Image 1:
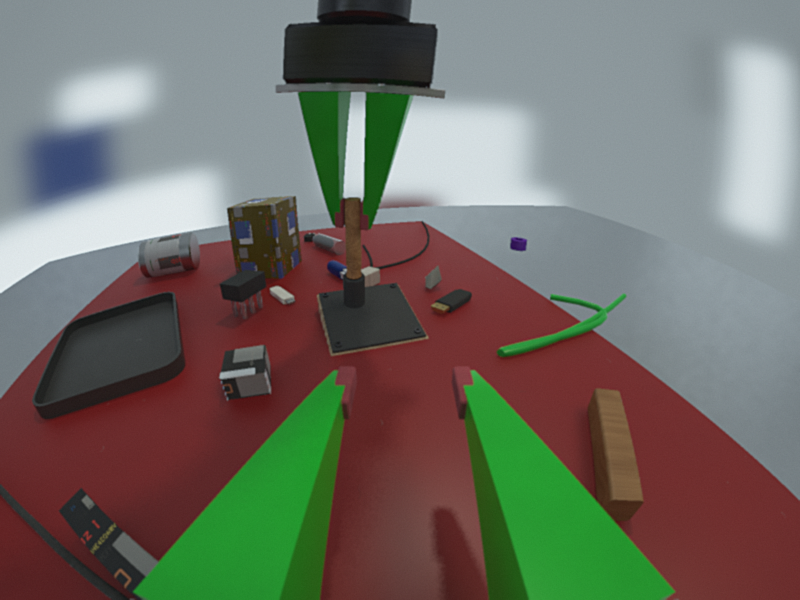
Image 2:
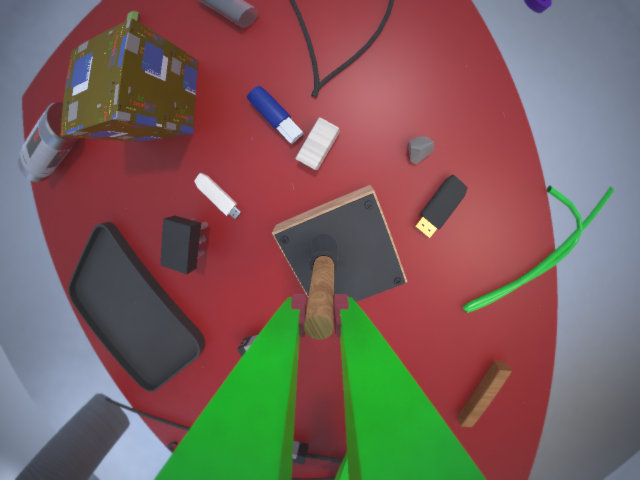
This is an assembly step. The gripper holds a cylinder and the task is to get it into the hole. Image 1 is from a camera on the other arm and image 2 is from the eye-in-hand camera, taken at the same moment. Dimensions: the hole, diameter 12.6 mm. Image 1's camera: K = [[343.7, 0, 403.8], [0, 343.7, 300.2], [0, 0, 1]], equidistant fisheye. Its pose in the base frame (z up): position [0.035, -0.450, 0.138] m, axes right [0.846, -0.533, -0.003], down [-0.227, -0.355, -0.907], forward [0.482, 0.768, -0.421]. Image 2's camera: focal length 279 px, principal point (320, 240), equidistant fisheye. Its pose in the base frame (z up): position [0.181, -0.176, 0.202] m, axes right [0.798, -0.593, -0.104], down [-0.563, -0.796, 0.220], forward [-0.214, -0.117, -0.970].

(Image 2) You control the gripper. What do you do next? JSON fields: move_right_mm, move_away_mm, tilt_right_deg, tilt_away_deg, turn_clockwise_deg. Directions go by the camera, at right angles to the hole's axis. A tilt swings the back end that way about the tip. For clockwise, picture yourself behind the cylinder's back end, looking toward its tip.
{"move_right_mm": -0.2, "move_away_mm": -0.1, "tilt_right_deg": 2, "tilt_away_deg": 5, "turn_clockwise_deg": 0}
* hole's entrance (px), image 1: (353, 275)
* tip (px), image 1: (354, 275)
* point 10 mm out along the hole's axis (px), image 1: (353, 265)
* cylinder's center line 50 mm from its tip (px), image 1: (353, 215)
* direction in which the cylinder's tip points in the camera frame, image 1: [-0.05, 0.86, 0.52]
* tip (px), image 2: (323, 265)
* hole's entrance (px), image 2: (323, 264)
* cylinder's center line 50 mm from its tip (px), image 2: (320, 310)
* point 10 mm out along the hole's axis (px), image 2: (323, 272)
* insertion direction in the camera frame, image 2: [0.02, -0.40, 0.92]
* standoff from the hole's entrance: 0.7 mm
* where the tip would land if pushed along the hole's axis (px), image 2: (323, 264)
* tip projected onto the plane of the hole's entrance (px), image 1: (354, 276)
